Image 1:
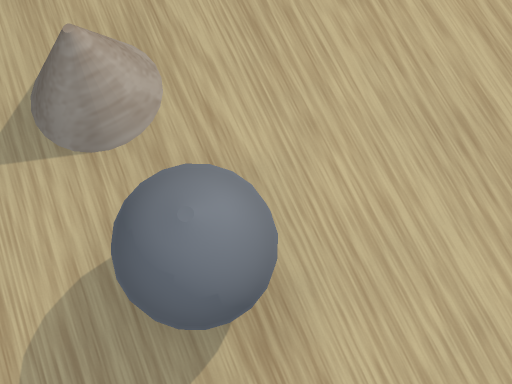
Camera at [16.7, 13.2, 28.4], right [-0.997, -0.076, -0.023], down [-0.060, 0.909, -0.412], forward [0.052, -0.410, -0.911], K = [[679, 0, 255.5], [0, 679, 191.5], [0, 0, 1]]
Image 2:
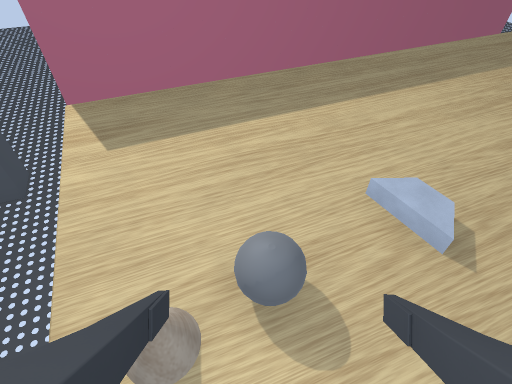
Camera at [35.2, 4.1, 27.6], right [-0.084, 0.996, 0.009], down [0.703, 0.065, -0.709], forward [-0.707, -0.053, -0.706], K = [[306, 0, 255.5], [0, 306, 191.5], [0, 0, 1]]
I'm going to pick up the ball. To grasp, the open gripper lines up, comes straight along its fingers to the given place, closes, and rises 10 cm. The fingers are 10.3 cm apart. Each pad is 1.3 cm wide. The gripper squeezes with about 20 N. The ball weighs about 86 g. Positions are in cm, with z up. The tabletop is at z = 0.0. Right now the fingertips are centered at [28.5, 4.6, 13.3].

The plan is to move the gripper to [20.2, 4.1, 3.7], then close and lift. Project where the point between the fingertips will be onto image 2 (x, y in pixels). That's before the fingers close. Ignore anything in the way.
[267, 263]

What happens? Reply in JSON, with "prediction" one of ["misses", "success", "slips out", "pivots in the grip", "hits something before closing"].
{"prediction": "success"}
